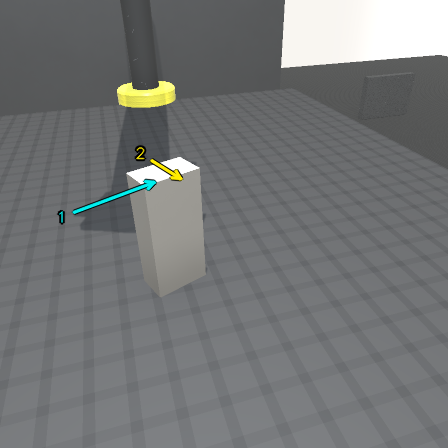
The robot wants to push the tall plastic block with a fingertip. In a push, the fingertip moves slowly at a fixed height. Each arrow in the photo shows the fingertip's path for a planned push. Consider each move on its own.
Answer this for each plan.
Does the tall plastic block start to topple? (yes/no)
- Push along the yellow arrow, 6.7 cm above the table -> yes
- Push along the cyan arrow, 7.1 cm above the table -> yes
